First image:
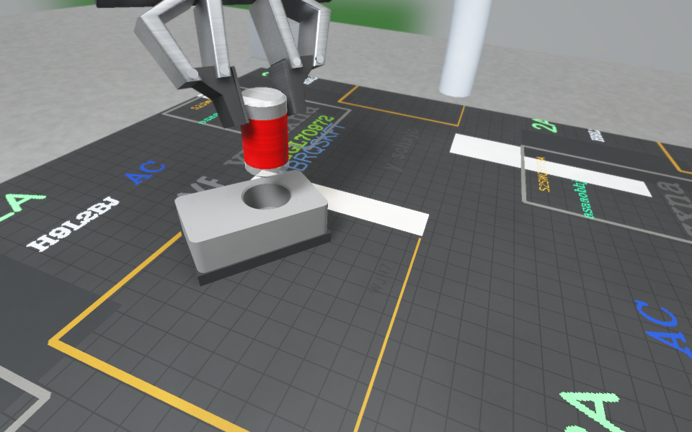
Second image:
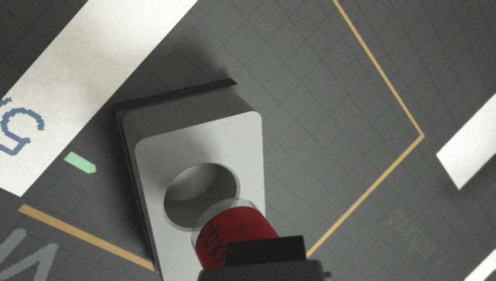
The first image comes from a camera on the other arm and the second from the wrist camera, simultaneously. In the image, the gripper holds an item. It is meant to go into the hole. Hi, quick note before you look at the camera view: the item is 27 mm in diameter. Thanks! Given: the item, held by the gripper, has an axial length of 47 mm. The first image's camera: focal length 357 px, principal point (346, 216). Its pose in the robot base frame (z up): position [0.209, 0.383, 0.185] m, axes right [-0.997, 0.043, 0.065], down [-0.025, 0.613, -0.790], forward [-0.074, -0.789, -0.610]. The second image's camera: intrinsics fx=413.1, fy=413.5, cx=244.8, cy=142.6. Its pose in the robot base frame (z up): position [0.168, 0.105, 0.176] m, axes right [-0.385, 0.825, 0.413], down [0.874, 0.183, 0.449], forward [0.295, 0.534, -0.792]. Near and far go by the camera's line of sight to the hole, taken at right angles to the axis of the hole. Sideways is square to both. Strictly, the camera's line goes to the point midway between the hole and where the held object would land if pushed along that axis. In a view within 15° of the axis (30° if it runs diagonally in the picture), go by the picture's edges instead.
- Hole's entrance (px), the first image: (267, 194)
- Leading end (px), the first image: (267, 168)
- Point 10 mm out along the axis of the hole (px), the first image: (266, 182)
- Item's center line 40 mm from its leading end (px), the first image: (262, 106)
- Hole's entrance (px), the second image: (202, 198)
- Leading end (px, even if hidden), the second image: (224, 226)
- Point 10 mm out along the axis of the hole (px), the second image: (211, 212)
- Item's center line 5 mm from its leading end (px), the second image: (229, 234)
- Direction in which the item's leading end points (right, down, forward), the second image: [-0.41, -0.45, 0.79]
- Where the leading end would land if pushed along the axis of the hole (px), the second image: (205, 194)
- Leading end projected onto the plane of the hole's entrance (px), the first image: (269, 195)
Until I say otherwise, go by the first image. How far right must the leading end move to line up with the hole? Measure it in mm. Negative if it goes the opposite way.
-2
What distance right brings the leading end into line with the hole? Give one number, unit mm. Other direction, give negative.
-2
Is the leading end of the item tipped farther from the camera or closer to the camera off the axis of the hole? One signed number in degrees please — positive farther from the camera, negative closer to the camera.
0
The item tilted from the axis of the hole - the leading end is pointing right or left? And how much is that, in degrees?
0°
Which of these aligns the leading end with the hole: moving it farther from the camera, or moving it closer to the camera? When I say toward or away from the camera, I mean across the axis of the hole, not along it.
Farther
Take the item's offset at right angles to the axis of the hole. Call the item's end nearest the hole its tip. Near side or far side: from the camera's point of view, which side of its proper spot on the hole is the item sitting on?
Near side
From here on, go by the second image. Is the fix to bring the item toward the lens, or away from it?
Away from the lens, 1 mm.
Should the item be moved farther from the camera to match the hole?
Yes
